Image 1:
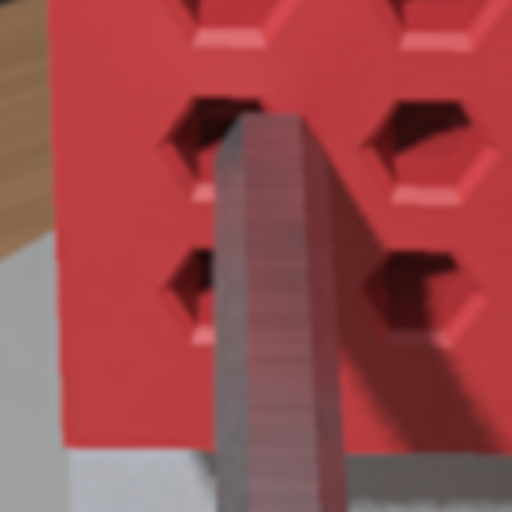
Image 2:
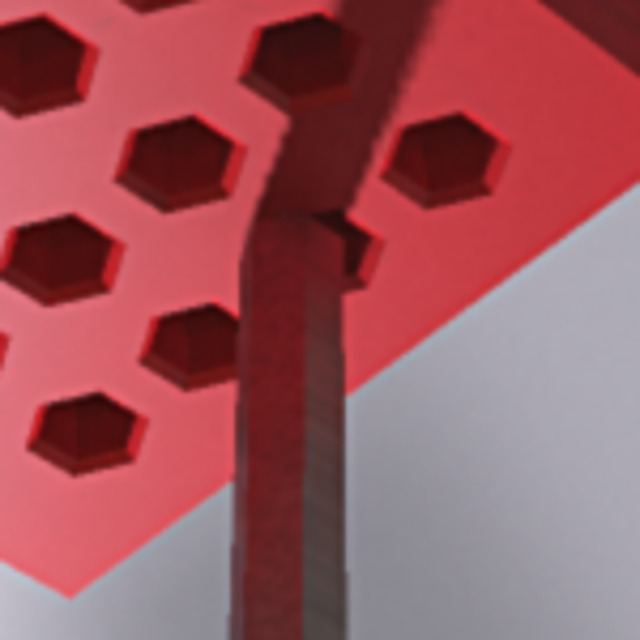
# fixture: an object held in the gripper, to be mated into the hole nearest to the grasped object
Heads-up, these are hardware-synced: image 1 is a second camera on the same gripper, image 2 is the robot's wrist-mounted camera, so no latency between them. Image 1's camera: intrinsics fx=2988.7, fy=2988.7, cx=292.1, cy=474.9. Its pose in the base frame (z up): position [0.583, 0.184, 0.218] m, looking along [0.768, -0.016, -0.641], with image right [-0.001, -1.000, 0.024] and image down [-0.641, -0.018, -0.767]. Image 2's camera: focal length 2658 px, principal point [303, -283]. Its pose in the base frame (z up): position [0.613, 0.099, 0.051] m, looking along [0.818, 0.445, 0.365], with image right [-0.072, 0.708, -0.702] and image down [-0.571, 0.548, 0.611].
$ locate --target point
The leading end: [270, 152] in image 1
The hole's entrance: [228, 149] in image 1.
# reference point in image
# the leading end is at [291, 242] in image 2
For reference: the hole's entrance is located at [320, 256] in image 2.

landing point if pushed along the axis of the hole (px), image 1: [270, 148]
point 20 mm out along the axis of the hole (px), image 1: [224, 371]
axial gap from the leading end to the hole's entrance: 0 mm
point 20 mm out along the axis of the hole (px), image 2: [348, 539]
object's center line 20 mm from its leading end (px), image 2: [288, 540]
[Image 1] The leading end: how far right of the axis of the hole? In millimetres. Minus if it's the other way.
2
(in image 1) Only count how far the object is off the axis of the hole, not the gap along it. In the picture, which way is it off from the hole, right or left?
right
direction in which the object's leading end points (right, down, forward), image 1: [-0.02, -0.57, 0.82]
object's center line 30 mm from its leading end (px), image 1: [280, 460]
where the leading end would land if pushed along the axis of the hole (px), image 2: [291, 238]
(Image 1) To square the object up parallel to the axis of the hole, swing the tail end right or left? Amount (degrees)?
left, 1°
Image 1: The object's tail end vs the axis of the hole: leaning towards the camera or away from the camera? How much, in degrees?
towards, 5°
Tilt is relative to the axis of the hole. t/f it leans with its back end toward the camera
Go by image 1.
true
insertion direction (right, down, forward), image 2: [-0.07, -0.57, 0.82]
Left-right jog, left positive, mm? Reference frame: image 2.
-2 mm
